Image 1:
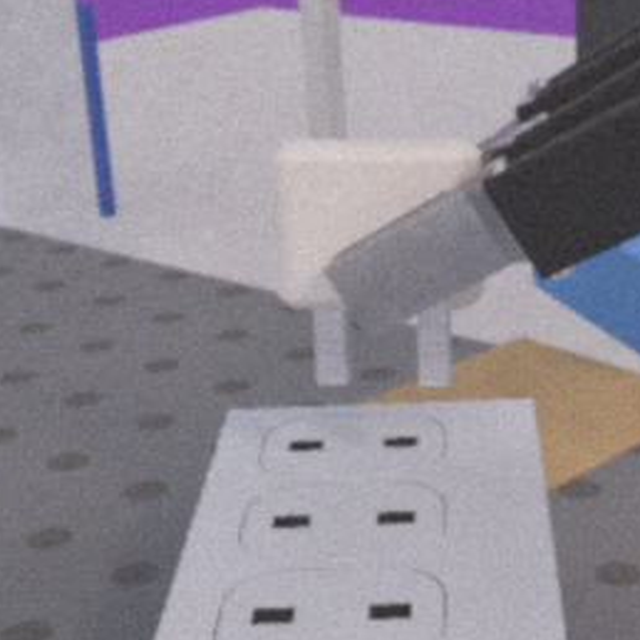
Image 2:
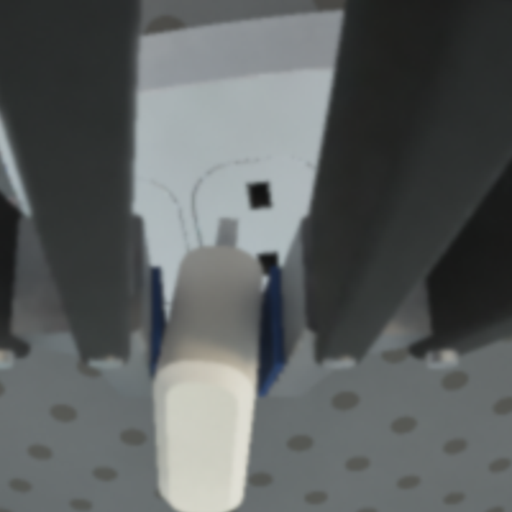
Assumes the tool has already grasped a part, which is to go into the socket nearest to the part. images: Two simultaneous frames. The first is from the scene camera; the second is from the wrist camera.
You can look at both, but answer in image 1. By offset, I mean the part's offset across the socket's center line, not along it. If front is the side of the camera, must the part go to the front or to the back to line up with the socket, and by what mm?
To the front, 7.9 mm.
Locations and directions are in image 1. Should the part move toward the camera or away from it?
toward
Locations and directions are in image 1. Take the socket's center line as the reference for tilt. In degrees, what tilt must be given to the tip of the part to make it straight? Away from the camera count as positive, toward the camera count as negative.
+5°
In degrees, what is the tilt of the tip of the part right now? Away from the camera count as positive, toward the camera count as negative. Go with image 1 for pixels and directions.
-5°
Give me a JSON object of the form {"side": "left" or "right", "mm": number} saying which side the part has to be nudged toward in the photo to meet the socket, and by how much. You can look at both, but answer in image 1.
{"side": "left", "mm": 10.4}
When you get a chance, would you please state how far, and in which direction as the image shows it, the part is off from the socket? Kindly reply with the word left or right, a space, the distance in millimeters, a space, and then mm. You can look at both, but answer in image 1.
right 10.4 mm
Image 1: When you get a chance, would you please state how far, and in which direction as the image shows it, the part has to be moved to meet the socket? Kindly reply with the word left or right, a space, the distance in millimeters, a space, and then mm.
left 10.4 mm
